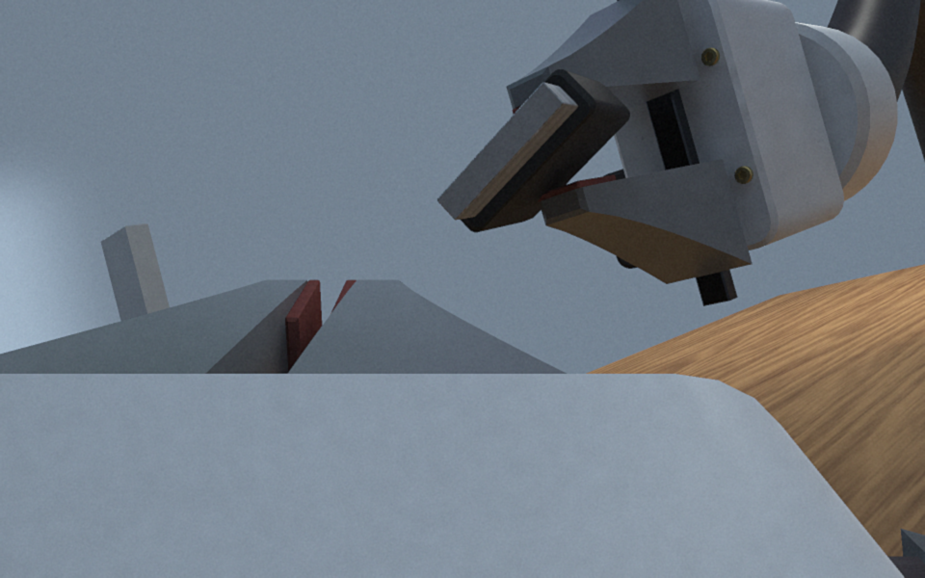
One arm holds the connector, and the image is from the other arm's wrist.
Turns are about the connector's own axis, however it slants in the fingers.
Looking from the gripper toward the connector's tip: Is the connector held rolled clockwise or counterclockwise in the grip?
Clockwise

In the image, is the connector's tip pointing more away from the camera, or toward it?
Toward
